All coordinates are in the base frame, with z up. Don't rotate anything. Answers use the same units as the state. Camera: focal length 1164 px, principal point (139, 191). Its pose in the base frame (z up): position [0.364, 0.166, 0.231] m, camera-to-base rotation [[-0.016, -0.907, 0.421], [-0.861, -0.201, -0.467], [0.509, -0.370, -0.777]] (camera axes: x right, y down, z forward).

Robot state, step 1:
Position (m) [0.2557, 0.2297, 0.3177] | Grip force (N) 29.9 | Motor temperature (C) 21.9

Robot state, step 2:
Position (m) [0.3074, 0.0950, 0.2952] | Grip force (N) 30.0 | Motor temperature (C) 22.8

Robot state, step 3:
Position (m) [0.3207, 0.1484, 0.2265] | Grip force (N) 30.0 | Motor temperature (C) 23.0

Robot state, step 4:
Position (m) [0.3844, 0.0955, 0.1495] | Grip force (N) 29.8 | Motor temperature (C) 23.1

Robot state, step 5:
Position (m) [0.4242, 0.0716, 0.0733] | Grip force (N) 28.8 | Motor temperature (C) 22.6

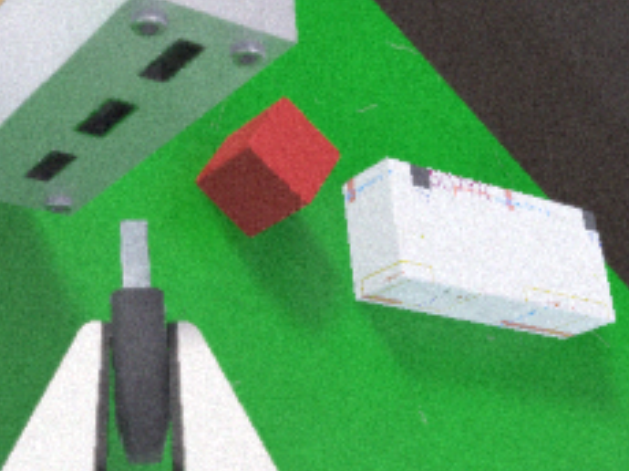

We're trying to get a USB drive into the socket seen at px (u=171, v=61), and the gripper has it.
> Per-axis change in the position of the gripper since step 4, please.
[0.0398, -0.0239, -0.0762]

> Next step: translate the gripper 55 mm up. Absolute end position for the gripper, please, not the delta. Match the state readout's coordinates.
[0.4242, 0.0716, 0.1283]

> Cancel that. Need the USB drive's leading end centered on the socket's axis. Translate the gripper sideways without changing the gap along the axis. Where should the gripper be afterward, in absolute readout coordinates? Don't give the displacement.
[0.4242, 0.0779, 0.0966]
